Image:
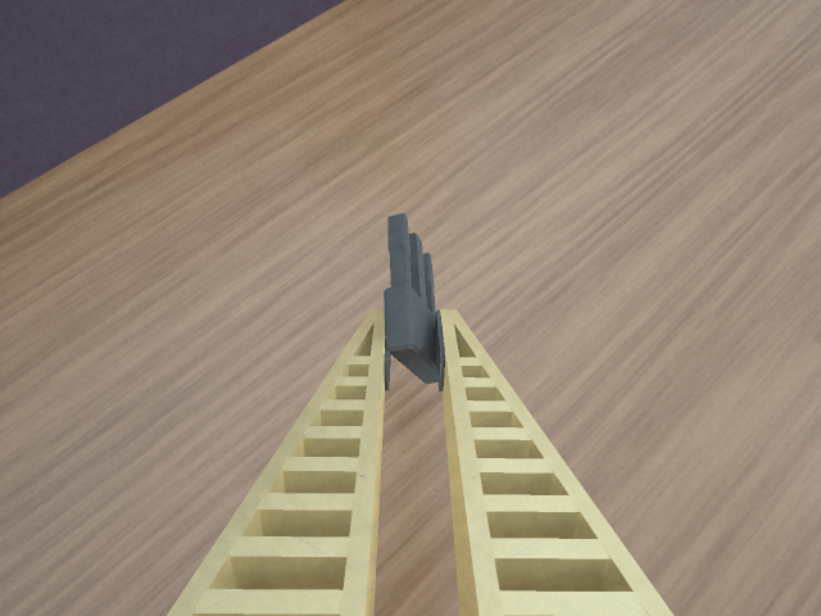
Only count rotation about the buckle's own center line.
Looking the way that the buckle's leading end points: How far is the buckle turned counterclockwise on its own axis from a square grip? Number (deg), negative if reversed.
20
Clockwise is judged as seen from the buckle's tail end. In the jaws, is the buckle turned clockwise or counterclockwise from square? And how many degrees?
counterclockwise, 20°
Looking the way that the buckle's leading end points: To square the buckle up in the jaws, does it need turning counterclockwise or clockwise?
clockwise
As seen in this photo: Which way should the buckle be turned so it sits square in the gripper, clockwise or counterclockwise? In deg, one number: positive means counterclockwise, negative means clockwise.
-20
